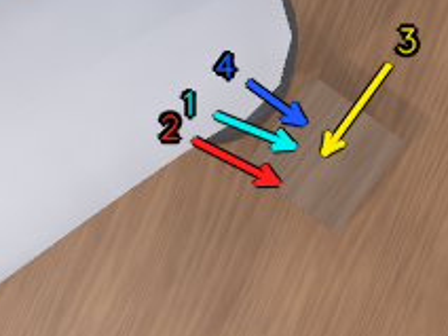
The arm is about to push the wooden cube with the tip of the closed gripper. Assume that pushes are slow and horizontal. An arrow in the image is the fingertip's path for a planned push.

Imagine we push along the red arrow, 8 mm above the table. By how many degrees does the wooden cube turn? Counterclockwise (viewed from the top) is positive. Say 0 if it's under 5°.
15
